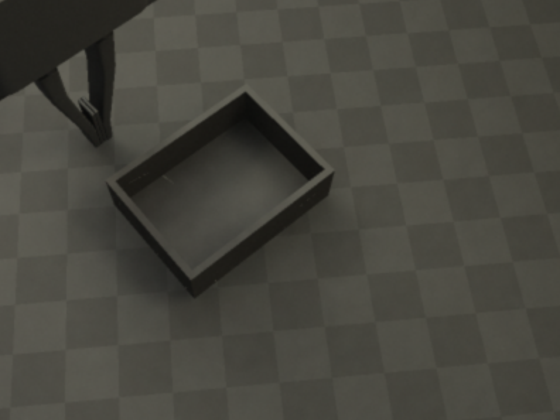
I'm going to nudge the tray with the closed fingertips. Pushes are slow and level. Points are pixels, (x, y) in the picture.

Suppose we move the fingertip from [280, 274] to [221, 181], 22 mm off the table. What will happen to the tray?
It slides along with almost no turn.
